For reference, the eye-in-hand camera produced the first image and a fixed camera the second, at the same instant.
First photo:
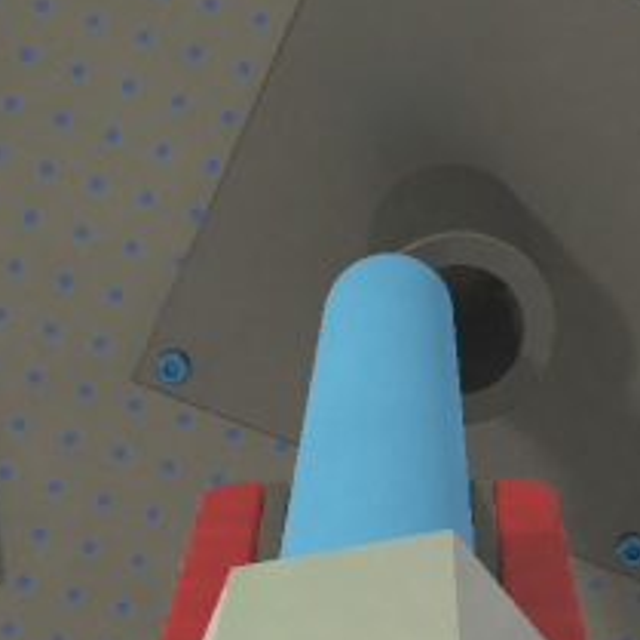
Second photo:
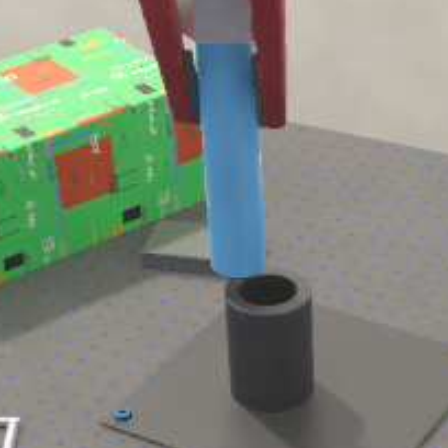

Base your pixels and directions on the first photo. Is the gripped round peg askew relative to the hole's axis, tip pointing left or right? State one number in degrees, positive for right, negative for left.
0

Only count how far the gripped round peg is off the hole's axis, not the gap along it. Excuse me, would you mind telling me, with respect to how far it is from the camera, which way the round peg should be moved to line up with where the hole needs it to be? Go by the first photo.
Farther from the camera

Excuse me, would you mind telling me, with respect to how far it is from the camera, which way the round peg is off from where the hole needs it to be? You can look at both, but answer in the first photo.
Too near the camera

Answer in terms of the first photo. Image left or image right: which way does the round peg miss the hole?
Image left

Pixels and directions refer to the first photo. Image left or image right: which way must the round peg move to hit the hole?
Image right
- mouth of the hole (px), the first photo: [458, 330]
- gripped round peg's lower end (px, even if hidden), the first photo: [388, 311]
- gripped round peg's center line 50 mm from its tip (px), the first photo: [380, 502]
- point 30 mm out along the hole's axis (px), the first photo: [468, 429]
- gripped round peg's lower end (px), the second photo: [238, 268]
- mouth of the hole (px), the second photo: [267, 289]
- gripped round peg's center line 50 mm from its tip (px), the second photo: [230, 123]
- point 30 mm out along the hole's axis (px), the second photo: [263, 205]
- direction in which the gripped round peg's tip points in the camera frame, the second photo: [-0.02, 0.73, 0.68]
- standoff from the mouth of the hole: 4 mm
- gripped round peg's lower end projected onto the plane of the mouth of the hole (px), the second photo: [239, 280]
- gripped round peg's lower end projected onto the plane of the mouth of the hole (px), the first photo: [389, 299]

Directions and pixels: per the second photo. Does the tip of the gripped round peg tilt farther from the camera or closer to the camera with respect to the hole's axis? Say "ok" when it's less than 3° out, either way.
ok

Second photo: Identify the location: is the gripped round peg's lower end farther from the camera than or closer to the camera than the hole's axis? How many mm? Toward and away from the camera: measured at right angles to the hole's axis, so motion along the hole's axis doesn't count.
farther, 6 mm

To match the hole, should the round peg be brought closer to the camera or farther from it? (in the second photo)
Closer
